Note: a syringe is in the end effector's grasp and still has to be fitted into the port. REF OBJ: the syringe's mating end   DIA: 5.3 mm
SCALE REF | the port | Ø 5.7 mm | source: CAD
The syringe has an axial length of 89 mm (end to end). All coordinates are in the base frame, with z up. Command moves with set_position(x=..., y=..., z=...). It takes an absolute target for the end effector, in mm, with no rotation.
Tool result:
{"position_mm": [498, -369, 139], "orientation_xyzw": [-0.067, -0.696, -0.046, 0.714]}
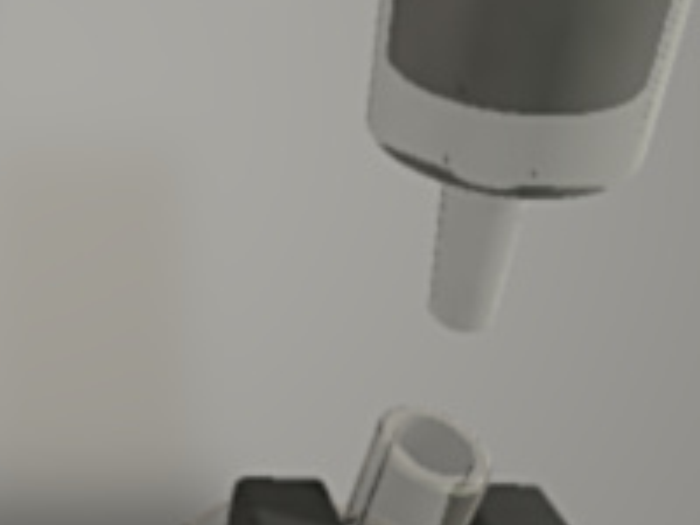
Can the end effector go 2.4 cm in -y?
set_position(x=498, y=-393, z=139)
